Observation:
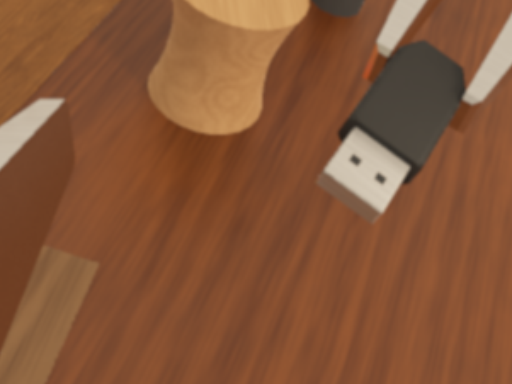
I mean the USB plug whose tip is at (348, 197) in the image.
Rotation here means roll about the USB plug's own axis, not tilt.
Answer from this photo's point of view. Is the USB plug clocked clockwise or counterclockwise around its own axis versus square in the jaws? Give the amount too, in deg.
Clockwise, 9.1°
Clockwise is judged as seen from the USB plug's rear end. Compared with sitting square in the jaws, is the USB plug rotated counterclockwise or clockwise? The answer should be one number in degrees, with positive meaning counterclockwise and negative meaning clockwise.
9.1
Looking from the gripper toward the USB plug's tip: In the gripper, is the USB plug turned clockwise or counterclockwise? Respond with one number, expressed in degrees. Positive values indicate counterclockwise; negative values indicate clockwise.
9.1
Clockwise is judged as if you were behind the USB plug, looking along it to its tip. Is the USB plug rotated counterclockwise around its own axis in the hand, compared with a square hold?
Yes
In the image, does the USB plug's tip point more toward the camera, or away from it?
Toward
